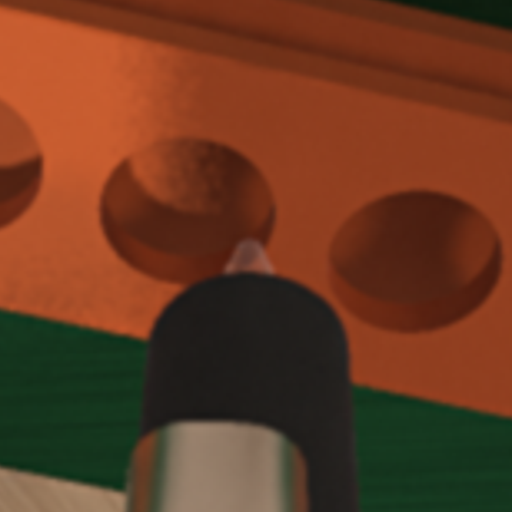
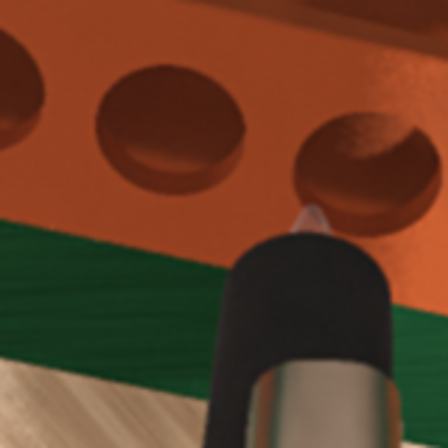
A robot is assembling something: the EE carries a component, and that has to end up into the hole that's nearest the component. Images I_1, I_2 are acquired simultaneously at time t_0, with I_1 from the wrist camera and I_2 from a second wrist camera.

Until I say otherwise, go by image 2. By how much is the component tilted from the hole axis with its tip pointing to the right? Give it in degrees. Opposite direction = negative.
0.0

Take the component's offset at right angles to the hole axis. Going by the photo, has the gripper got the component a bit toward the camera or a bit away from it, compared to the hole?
A bit away from the camera, 1 mm.

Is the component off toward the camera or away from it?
away
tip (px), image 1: (249, 248)
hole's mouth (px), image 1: (187, 213)
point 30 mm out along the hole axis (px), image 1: (174, 395)
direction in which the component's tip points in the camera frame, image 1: [0.06, -0.61, 0.79]
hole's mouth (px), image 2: (367, 176)
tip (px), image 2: (312, 212)
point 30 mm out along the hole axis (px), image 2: (367, 330)
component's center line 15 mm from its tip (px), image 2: (307, 288)
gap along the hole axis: 7 mm
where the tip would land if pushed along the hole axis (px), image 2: (313, 179)
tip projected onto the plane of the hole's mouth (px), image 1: (250, 210)
